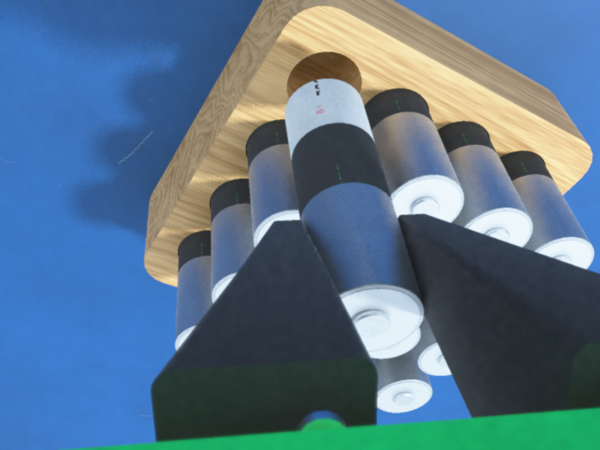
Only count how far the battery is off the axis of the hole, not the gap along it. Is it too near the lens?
Yes
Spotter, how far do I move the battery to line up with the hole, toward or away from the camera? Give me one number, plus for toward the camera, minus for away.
-4.0 mm
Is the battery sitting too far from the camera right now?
No
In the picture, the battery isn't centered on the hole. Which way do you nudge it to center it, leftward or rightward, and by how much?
Rightward, 1.7 mm
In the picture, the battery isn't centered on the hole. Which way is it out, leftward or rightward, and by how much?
Leftward, 1.7 mm
